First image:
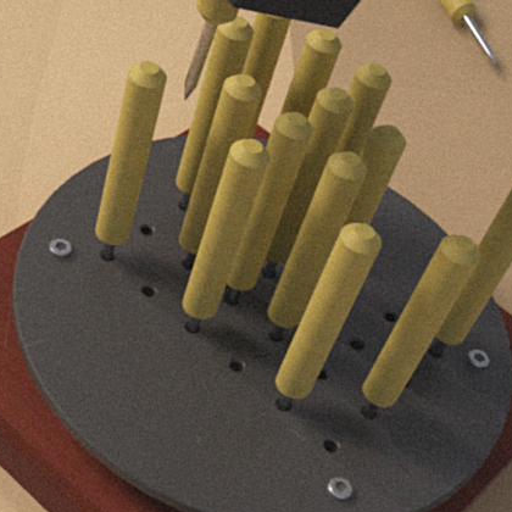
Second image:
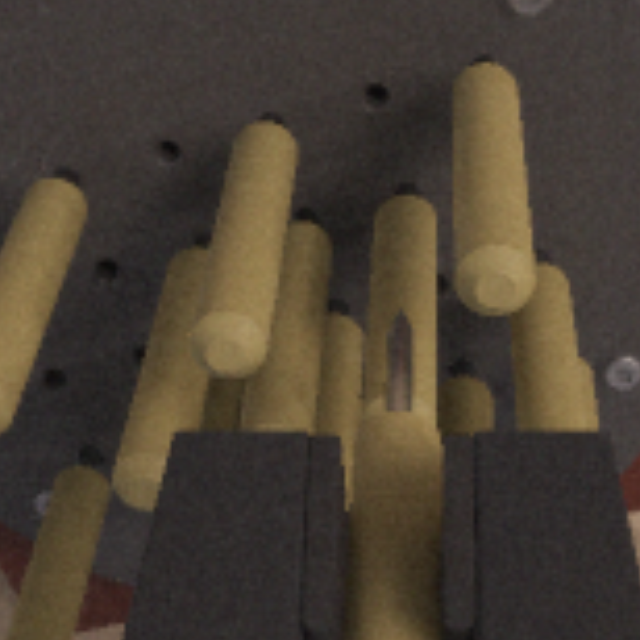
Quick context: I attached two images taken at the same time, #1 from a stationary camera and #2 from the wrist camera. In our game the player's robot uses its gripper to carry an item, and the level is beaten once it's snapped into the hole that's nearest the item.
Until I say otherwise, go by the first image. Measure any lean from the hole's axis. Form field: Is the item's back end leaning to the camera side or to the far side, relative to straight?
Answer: The back end leans 3.5° to the far side.
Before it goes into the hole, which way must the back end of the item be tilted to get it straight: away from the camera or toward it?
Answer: The back end must be tilted 3.5° toward the camera.
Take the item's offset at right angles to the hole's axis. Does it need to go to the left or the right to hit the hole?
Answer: right
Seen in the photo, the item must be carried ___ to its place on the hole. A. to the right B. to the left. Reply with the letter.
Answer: A
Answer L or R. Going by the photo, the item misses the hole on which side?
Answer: L
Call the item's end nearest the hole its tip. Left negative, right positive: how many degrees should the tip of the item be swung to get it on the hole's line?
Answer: 3.7°
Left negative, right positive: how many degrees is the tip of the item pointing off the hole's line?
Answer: -3.7°
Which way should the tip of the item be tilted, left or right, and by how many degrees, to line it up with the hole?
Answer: Right, 3.7 degrees
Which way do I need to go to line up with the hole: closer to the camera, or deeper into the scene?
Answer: Closer to the camera.
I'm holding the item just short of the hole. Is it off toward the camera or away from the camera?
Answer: It's off away from the camera.
